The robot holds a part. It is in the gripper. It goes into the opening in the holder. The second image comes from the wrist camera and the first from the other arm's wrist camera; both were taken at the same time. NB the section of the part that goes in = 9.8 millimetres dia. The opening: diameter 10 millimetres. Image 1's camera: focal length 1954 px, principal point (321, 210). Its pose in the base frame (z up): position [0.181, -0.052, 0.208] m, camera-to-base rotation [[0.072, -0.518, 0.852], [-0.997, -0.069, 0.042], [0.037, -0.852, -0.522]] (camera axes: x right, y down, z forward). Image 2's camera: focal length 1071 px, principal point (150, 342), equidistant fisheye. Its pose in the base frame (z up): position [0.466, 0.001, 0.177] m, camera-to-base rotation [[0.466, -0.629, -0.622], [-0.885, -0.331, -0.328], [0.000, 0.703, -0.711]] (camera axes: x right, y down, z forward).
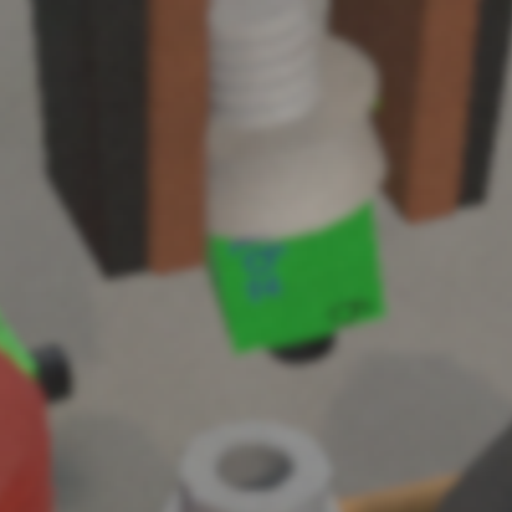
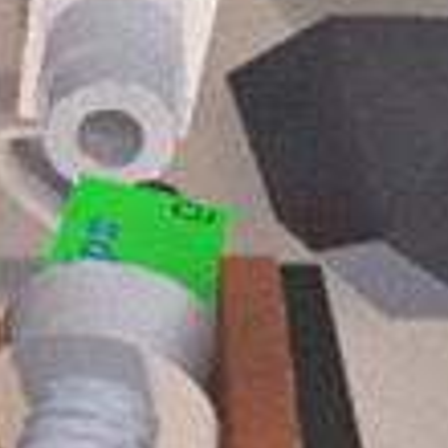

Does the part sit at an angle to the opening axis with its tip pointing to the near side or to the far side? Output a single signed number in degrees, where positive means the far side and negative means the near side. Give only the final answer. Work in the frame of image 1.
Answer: 5
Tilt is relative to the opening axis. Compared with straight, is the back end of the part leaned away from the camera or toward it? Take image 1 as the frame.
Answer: Toward the camera
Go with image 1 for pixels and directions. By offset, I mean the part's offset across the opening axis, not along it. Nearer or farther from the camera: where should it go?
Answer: nearer
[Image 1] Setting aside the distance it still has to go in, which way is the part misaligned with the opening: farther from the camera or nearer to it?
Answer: Farther
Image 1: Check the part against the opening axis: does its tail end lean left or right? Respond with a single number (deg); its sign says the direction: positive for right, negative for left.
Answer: -9
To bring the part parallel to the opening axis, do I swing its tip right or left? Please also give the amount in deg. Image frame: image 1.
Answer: left, 9°
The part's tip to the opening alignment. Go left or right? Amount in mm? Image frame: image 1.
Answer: left, 5.7 mm
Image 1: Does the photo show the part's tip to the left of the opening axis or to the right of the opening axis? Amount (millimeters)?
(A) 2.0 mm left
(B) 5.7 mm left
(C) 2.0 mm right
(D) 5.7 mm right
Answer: D
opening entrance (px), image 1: (253, 465)
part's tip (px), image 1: (301, 342)
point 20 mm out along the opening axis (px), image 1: (256, 342)
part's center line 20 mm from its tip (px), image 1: (281, 218)
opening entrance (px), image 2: (109, 139)
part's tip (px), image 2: (154, 207)
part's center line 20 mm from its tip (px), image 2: (126, 308)
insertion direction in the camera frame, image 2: [0.00, -0.70, 0.71]
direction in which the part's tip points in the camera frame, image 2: [0.17, -0.70, 0.69]
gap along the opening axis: 17.8 mm
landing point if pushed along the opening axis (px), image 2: (153, 135)
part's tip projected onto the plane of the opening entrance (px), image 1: (297, 451)
